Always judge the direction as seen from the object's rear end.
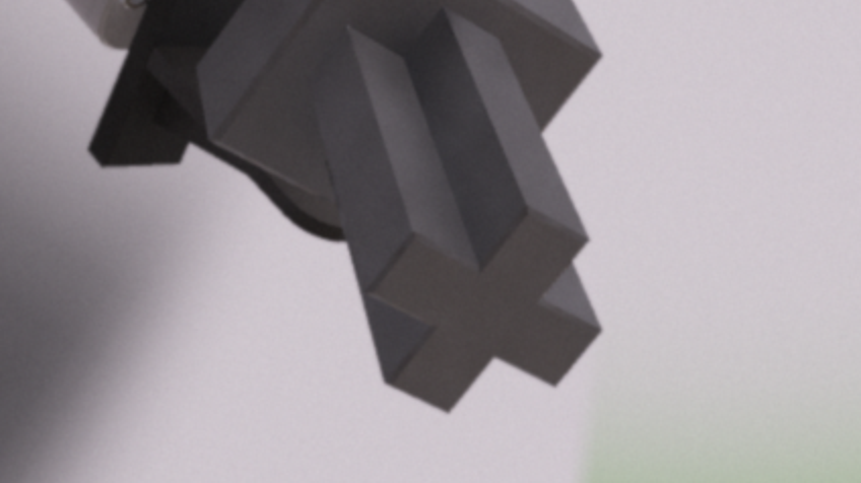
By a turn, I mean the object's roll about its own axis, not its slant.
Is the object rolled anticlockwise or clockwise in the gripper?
anticlockwise
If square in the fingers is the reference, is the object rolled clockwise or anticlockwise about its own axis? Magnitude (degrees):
anticlockwise, 13°
